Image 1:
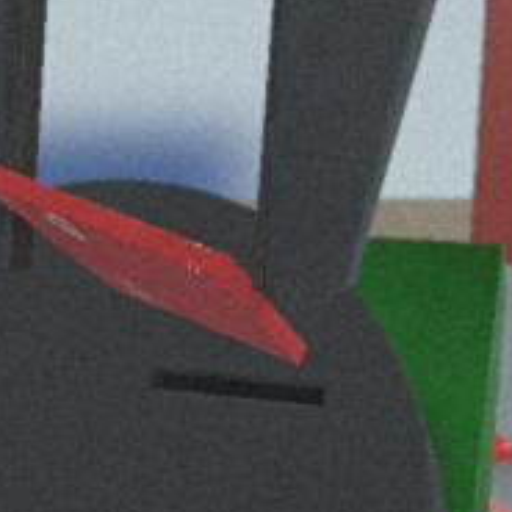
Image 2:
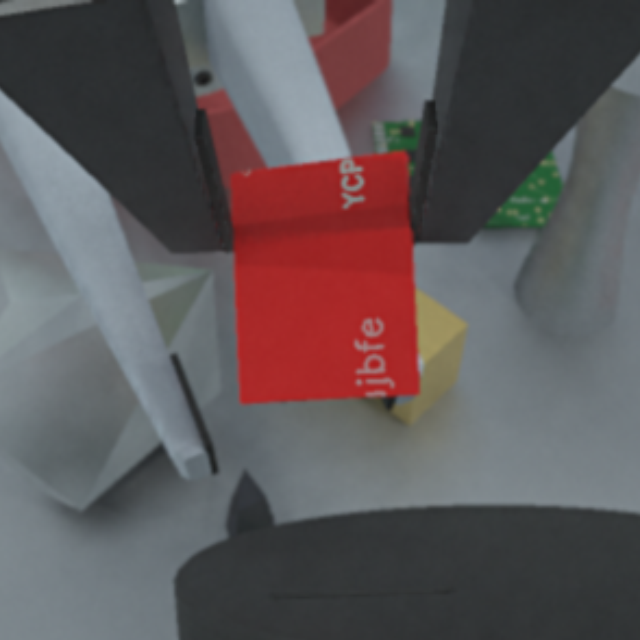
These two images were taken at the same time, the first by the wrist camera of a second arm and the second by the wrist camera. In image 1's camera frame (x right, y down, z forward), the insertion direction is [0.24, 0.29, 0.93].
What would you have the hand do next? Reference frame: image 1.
Swing the held component's rear end 4.2 degrees up in the image, pivoting on its leading end. Turn it 16.6 degrees counterclockwise, as seen from its rear end. Move the held component 3.7 mm left and 0.6 mm down in the image. Then slide it straight in.
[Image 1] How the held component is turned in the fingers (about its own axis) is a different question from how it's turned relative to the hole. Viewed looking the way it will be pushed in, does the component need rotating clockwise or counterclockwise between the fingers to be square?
counterclockwise
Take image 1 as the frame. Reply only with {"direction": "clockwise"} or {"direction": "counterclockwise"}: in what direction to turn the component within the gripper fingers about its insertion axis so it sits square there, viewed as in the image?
{"direction": "counterclockwise"}
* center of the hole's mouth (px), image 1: (235, 387)
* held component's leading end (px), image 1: (207, 317)
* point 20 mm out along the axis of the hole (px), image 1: (192, 342)
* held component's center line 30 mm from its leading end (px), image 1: (107, 226)
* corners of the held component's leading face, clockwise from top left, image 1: (121, 271), (307, 347), (299, 365), (113, 288)
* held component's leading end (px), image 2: (328, 399)
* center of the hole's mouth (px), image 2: (361, 592)
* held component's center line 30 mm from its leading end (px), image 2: (318, 177)
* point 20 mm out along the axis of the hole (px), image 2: (357, 446)
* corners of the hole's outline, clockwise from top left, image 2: (272, 593), (449, 587), (451, 591), (271, 598)
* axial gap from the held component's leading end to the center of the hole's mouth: 26.5 mm
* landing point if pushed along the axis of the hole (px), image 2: (335, 596)
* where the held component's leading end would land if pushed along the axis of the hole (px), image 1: (262, 381)
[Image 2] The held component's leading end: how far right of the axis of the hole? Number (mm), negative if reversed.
-3.6
